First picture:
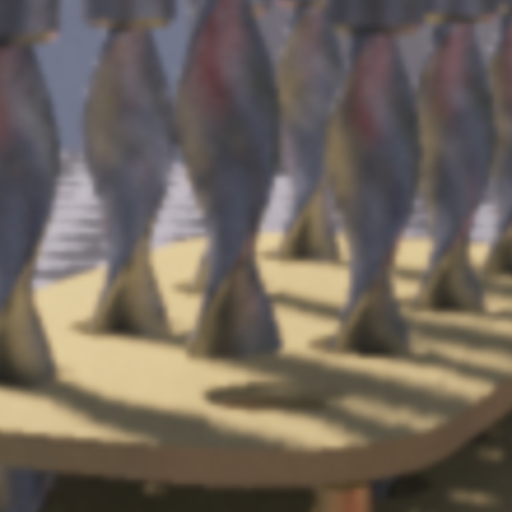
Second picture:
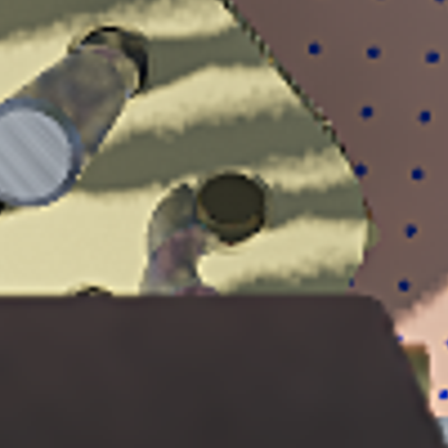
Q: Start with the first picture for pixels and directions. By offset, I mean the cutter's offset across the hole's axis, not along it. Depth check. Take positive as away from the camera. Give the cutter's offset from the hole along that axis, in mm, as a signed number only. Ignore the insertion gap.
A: +6.2

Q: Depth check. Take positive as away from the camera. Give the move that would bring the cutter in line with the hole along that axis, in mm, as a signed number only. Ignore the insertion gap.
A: -6.2

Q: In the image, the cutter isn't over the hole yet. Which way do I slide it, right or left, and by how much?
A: Right, 3.7 mm

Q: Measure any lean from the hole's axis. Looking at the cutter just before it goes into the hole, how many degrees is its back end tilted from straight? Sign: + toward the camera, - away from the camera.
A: +3°

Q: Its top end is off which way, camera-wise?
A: Toward the camera.

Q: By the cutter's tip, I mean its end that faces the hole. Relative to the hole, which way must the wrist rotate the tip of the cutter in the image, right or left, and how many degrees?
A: Left, 2 degrees
